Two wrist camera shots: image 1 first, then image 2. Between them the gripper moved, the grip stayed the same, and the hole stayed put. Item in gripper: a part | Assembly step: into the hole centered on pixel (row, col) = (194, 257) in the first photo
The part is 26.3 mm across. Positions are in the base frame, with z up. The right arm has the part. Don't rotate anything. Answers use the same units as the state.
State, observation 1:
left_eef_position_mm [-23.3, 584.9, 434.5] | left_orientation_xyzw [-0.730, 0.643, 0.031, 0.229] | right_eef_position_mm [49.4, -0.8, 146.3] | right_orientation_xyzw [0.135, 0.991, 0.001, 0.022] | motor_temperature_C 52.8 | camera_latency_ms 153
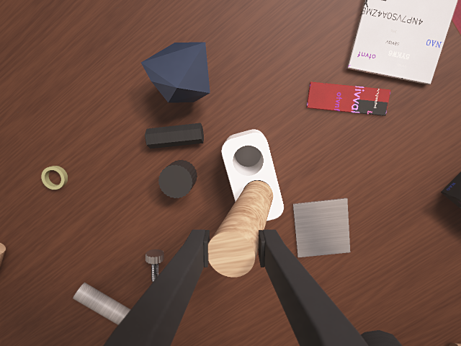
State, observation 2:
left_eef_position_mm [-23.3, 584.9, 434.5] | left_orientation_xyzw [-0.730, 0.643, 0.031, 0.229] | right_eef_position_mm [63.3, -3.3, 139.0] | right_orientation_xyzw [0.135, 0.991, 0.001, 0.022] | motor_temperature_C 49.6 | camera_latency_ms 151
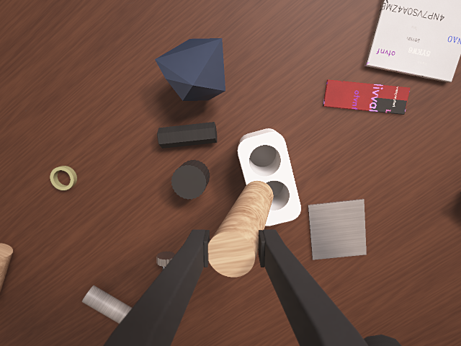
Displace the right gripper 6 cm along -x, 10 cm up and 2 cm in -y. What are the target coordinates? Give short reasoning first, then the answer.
Now at [63.3, -3.3, 139.0]
Move by [-60.0, -20.0, 100.0]
x: 63.3 - 60.0 = 3.3
y: -3.3 - 20.0 = -23.3
z: 139.0 + 100.0 = 239.0
Answer: [3.3, -23.3, 239.0]
